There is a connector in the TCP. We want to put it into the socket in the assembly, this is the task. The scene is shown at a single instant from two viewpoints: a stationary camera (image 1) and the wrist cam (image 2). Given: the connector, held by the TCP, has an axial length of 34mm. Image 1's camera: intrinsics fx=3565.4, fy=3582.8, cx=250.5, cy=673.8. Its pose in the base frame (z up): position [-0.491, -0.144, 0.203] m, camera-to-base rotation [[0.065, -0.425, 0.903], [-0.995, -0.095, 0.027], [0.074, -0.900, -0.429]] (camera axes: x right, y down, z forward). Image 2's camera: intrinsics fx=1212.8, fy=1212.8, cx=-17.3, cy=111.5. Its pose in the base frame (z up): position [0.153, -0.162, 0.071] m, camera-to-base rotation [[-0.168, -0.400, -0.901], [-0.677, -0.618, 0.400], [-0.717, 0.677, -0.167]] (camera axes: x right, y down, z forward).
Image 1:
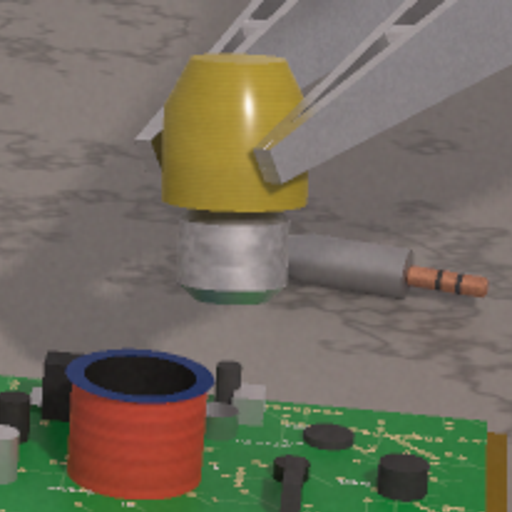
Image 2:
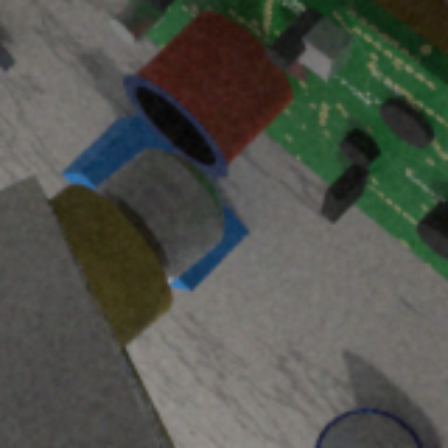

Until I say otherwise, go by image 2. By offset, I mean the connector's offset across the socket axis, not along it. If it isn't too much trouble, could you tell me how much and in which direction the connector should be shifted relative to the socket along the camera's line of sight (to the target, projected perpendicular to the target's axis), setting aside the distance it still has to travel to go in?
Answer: 15.0 mm away from the camera
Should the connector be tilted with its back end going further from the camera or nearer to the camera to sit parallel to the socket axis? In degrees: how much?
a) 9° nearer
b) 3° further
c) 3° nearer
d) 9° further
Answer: d
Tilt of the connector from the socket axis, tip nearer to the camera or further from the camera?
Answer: Further
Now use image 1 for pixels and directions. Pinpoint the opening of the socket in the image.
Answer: [140, 375]
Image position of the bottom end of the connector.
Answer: [231, 298]
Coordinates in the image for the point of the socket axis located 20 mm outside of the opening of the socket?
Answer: [149, 241]
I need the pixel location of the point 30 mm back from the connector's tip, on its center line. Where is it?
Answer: [237, 88]
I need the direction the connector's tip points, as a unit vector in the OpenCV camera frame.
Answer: [-0.03, 0.96, 0.26]
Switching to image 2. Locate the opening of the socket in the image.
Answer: [174, 126]
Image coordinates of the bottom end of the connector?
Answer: [193, 186]
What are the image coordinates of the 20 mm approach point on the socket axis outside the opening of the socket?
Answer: [80, 219]
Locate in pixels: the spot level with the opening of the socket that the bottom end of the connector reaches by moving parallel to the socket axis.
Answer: [235, 144]
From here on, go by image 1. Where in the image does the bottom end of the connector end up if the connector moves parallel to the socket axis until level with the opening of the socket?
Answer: [227, 353]
